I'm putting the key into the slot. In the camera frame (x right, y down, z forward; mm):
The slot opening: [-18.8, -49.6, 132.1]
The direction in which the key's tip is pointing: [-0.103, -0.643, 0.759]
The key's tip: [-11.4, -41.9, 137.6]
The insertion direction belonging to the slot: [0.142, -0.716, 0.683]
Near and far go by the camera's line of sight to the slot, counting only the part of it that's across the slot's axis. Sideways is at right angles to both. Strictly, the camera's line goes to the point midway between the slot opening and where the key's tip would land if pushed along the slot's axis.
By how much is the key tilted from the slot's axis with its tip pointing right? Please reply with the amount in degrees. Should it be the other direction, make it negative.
-9.8
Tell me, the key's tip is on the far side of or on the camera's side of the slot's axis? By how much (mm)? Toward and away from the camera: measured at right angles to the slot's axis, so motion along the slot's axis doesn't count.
4.9 mm to the far side
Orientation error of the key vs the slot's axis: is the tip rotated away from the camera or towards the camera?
away
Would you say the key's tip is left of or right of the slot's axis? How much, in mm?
10.8 mm right
